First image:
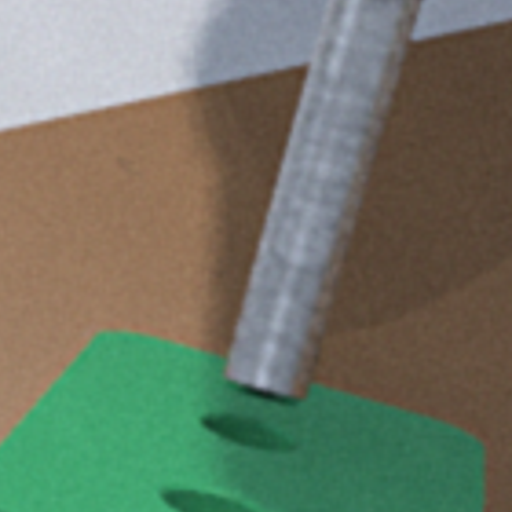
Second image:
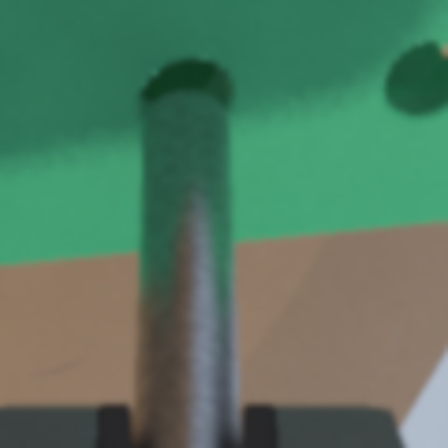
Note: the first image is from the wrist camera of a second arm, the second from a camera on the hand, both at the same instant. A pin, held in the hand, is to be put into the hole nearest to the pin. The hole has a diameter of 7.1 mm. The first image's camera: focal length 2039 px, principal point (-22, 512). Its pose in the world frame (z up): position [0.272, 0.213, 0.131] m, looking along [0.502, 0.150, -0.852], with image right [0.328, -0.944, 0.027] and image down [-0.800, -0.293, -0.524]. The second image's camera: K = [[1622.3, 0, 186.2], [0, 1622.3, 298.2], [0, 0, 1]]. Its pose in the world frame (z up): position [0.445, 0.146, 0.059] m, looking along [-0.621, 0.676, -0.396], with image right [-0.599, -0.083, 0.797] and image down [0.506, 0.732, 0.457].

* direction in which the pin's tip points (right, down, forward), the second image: [0.00, -0.69, 0.72]
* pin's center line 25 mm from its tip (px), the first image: (354, 71)
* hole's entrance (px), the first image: (249, 432)
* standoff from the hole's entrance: 2.6 mm
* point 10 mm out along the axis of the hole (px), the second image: (219, 182)
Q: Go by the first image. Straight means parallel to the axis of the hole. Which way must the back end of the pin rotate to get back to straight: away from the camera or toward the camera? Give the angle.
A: Toward the camera, 14°
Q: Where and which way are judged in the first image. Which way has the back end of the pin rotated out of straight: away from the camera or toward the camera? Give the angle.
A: Away from the camera, 14°
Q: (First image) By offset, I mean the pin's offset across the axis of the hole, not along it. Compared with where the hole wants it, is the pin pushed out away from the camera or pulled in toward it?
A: Pushed out
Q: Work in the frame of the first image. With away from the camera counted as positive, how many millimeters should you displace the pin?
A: -0.6 mm
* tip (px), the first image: (261, 398)
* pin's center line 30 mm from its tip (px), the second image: (186, 419)
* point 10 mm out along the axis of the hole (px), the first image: (286, 306)
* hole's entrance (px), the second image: (186, 99)
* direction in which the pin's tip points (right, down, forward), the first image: [-0.26, 0.96, 0.11]
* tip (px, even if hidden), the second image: (186, 119)
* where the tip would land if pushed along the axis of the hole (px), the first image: (251, 430)
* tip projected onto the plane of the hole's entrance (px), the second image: (178, 99)
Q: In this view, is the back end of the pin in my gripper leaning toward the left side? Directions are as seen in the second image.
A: Yes
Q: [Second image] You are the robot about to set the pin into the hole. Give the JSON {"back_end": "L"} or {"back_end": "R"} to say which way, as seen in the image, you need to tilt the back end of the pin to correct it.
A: {"back_end": "R"}
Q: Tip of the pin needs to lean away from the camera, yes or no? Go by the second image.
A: No
